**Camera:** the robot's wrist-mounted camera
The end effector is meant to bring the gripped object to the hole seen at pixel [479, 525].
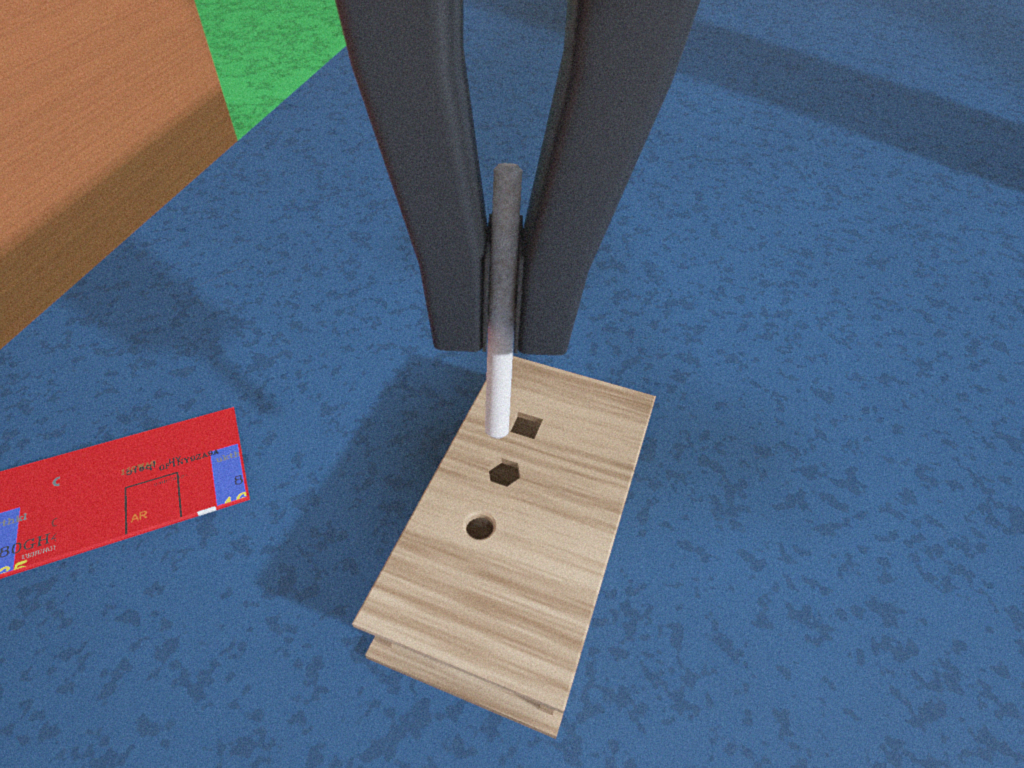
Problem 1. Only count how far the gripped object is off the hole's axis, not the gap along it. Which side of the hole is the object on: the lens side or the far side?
the far side
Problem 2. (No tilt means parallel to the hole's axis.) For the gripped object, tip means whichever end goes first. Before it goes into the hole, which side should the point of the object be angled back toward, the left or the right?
It should be angled back toward the right.
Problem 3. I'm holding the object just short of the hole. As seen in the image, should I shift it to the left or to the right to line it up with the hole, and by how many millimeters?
To the left, 3.8 mm
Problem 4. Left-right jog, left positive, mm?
3.8 mm
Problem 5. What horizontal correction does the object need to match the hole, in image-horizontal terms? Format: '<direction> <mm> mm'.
left 3.8 mm
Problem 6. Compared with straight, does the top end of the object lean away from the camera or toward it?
away
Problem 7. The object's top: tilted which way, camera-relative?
Away from the camera.
